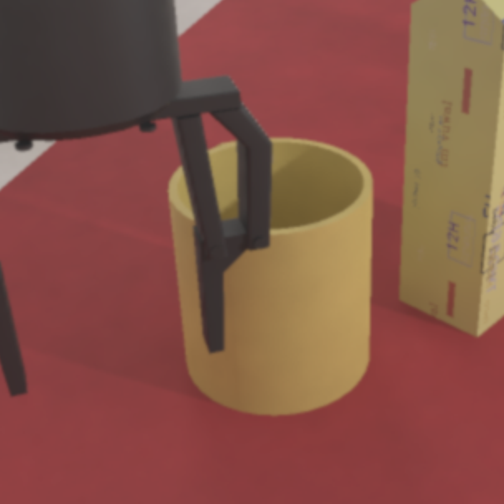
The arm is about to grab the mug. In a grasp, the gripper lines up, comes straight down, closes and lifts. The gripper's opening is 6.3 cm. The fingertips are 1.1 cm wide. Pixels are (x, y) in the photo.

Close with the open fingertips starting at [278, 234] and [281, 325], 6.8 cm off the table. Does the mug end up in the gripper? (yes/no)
yes
